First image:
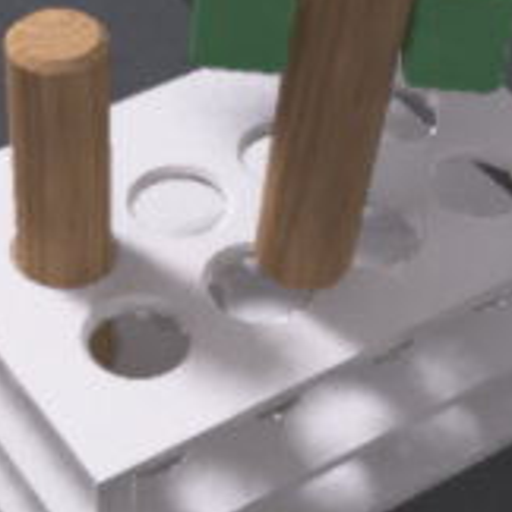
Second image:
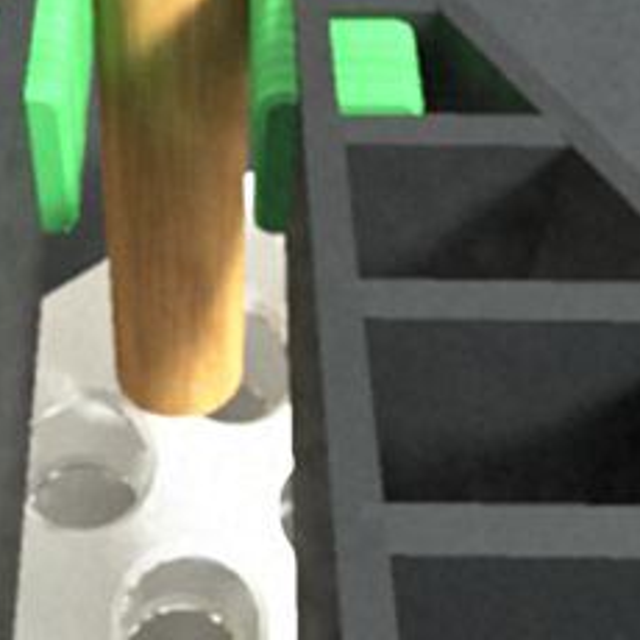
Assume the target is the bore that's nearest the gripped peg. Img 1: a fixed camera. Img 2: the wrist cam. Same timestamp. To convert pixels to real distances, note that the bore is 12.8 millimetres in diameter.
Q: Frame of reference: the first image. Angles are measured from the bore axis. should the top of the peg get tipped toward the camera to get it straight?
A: no

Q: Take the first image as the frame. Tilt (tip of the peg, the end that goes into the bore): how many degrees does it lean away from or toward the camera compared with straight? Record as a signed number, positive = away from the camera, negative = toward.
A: 14°

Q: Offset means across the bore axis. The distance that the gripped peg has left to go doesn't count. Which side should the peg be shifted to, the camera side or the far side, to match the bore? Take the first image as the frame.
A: The camera side, 3 mm.

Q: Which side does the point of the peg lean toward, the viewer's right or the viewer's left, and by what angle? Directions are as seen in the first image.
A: The viewer's left, 4°

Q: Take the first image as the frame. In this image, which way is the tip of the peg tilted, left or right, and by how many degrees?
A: Left, 4 degrees

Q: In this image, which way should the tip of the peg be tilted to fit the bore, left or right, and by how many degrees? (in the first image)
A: Right, 4 degrees

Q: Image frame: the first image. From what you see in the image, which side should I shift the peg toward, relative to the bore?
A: The left

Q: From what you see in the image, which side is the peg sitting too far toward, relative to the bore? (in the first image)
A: The right
